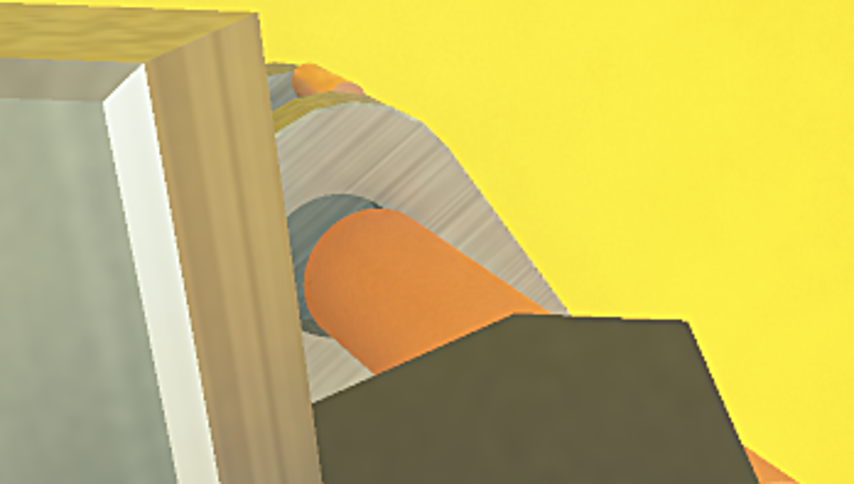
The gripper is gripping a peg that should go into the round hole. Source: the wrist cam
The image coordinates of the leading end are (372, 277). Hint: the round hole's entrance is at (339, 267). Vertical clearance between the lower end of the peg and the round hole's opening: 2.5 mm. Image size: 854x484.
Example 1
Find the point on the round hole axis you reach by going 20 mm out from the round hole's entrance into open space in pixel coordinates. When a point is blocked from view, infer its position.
(402, 316)

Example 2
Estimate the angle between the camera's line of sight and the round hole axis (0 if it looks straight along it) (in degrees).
26°

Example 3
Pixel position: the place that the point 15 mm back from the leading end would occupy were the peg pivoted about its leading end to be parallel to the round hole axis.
(421, 314)

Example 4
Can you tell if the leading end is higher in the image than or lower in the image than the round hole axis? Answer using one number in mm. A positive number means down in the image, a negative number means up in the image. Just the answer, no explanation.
1.4

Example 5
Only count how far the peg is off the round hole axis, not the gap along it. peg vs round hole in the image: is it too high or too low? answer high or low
low

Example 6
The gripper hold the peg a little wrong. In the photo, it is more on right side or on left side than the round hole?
Right side

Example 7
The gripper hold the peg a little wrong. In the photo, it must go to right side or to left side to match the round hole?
Left side

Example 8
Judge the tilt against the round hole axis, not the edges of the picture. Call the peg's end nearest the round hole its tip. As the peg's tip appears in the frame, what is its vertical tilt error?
Tip tilted up

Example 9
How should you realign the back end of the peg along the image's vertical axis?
Tilt it up

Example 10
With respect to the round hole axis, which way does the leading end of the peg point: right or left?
left

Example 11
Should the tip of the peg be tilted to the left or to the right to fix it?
The tip should be tilted to the right.

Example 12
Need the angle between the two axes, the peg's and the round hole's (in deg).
5°
